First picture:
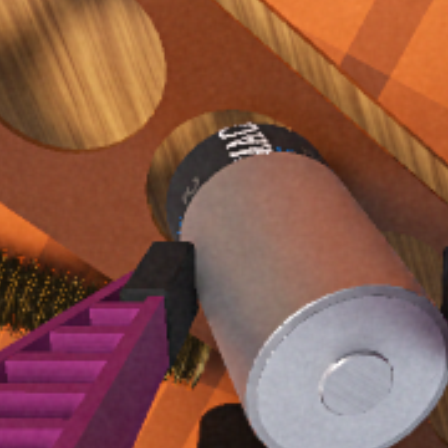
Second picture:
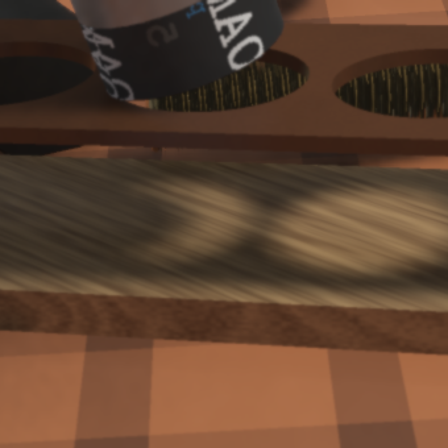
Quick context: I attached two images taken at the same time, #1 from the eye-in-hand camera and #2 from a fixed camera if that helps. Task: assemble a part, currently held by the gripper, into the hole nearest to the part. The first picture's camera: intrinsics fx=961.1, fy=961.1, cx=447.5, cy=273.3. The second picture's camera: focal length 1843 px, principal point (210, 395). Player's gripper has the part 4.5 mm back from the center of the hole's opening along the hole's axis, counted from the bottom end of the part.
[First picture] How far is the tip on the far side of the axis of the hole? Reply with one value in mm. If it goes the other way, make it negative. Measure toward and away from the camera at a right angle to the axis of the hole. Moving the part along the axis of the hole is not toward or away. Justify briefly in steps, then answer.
The first picture: tip at (250, 200), hole at (236, 194)
The second picture: tip at (194, 56), hole at (210, 77)
Let g be the gap along the axis, d the offset away from the first picture's camera, and s the offset to the right in the first picture
s ≈ 2.9 mm
In the first picture it looks 1.0 mm out along the axis: 0.35 g + 0.94 d - 0.02 s = 1.0
In the second picture it looks 3.7 mm out along the axis: 0.94 g + 0.3 d - 0.12 s = 3.7
Solving: g = 4.5 mm, d = -0.5 mm
So: -0.5
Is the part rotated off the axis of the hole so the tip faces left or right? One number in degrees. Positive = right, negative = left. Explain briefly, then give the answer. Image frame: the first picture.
Tip at (250, 200)
50 mm back along its center line: (331, 340)
If it were straight, that would be at (247, 318)
The difference has a component of 86.5 px right
At about 6.53 px/mm, that's 86.5 / 6.53 = 13.2 mm
Its tail end leans asin(13.2 / 50) = 15° that way, so its tip points left
So: -15
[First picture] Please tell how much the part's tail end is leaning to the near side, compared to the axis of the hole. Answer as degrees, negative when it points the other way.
-5
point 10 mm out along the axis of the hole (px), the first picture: (234, 212)
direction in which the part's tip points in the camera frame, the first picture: [-0.41, -0.50, 0.76]
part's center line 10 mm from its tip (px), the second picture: (175, 4)
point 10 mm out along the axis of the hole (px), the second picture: (207, 21)
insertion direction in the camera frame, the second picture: [0.06, 0.87, 0.48]
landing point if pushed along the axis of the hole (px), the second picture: (196, 81)
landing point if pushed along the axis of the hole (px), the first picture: (251, 192)
